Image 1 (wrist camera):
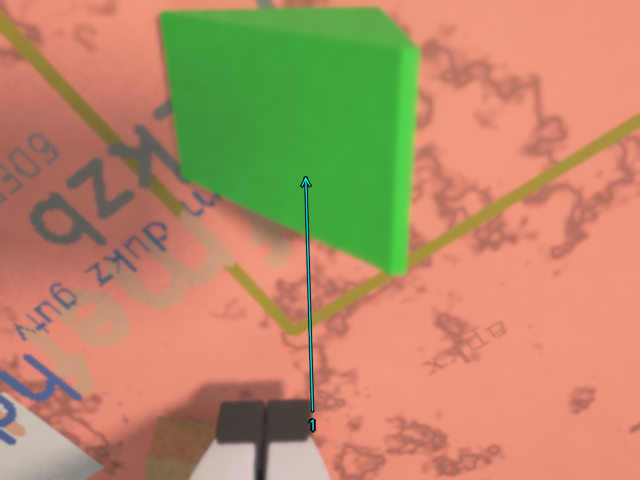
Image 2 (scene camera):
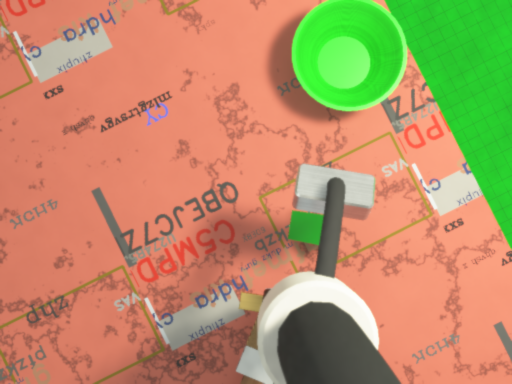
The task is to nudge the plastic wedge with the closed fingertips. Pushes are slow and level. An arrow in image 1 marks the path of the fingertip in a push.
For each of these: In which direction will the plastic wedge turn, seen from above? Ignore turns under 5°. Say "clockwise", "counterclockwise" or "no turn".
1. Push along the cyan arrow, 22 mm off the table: no turn
